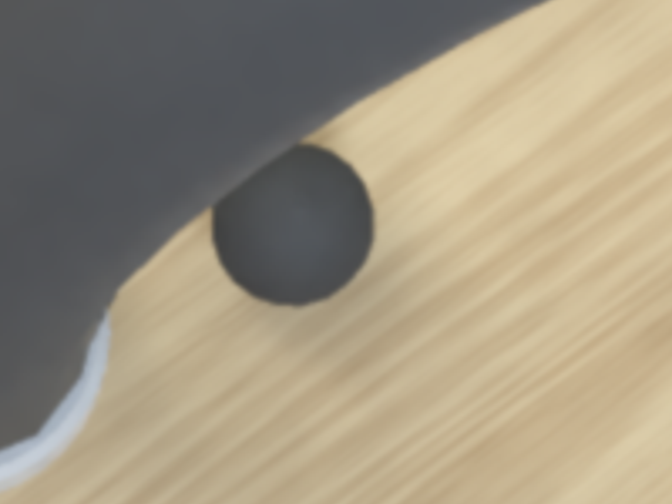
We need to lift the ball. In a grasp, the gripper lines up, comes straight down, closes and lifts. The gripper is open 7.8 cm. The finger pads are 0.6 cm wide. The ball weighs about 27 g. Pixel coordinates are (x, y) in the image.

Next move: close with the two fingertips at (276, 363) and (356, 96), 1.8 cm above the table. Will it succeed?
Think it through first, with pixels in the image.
Way in: clear.
The fingers overlap it by 2.5 cm from their tips.
Width at the pads: 4.3 cm
Once gripped, the pads press on it about 10° from head-on.
Weight: about 27 g
Center of mass: (292, 224), 0.7 cm horizontally from the middle of where it's gripped
The pads can hold that.
Answer: Yes.
